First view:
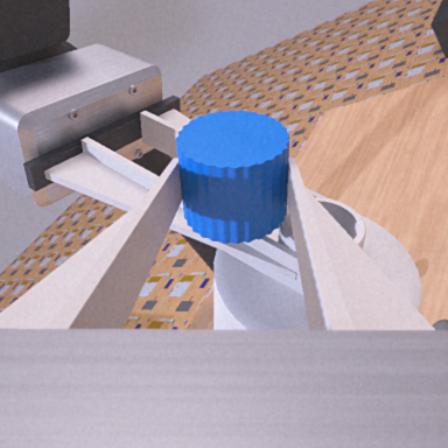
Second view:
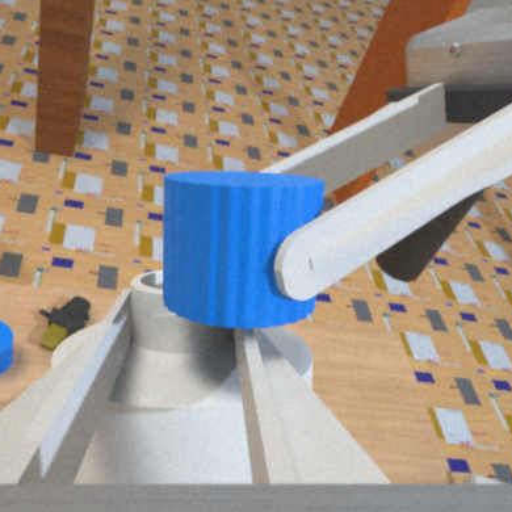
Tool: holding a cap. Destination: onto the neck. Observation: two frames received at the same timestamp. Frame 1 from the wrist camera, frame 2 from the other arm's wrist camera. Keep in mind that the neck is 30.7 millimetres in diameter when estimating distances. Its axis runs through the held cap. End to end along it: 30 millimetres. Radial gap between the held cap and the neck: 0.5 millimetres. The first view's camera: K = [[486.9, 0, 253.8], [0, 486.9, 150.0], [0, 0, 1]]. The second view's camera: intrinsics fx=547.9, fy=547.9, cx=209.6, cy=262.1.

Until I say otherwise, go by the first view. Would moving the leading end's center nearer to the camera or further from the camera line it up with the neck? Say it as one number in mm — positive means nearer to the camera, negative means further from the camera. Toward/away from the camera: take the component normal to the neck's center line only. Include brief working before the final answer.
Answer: The first view: leading end at (235, 208), neck at (322, 222)
The second view: leading end at (238, 301), neck at (183, 279)
Let g be the gap along the axis, d the offset away from the first view's camera, and s the offset to the right in the first view
s ≈ -31.7 mm
In the first view it looks -0.2 mm out along the axis: 0.77 g + 0.63 d + 0.07 s = -0.2
In the second view it looks -5.5 mm out along the axis: 0.97 g - 0.11 d + 0.21 s = -5.5
Solving: g = 1.4 mm, d = 1.5 mm
Answer: +1.5
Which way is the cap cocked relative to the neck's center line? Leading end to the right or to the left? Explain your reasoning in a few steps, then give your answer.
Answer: Leading end at (235, 208)
30 mm back along its center line: (233, 136)
If it were straight, that would be at (237, 136)
The difference has a component of 4.1 px to the left
At about 3.03 px/mm, that's 4.1 / 3.03 = 1.4 mm
Its back end leans asin(1.4 / 30) = 3° that way, so its leading end points to the right
Answer: Right
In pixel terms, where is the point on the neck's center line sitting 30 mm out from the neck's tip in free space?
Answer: (333, 151)
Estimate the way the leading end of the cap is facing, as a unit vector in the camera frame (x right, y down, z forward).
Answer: [0.00, 0.85, 0.53]
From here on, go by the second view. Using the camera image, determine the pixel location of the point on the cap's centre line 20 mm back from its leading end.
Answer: (241, 220)
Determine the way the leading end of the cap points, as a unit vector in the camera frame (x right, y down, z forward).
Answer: [-0.03, 0.97, 0.25]
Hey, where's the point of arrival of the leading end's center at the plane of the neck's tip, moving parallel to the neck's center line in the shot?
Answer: (238, 306)
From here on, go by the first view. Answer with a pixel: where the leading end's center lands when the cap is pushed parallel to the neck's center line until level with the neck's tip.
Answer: (235, 211)
